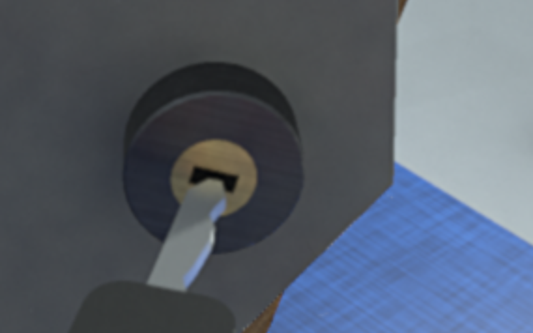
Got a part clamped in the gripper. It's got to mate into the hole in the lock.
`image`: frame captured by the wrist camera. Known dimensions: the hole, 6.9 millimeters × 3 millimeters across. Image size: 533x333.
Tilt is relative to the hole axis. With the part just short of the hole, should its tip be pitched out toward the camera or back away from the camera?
Back away from the camera
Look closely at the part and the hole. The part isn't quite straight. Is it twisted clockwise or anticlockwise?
anticlockwise
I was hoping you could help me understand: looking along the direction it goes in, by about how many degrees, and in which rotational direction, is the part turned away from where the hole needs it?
14° counterclockwise
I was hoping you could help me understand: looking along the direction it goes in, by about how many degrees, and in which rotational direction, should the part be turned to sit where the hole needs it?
14° clockwise
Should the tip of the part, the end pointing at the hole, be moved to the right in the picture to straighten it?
No
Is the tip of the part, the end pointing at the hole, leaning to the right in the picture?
Yes
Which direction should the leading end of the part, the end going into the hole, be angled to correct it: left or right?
left
